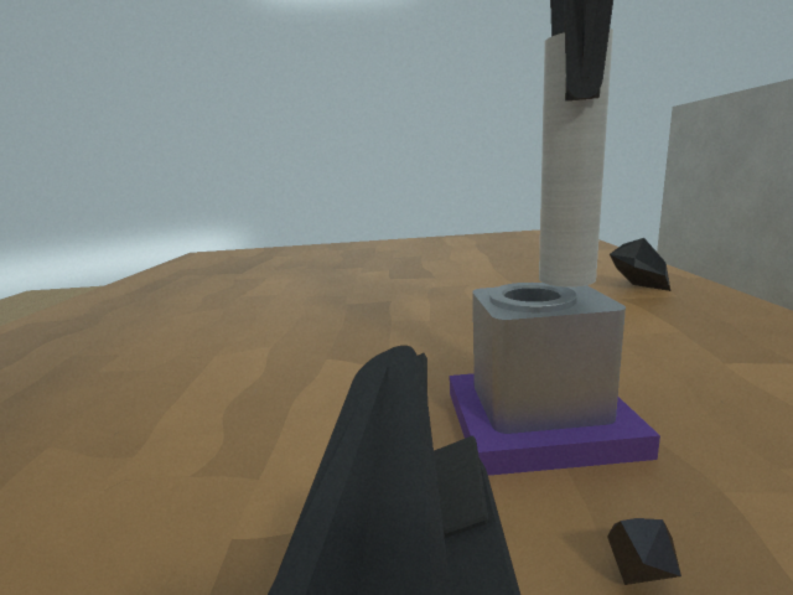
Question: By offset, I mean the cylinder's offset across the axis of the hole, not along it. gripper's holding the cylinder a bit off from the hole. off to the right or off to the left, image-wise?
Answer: to the right
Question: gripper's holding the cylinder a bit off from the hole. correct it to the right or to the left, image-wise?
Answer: to the left
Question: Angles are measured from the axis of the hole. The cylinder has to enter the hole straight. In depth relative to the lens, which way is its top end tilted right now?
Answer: Toward the lens
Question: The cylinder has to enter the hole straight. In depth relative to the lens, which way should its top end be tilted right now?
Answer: Away from the lens
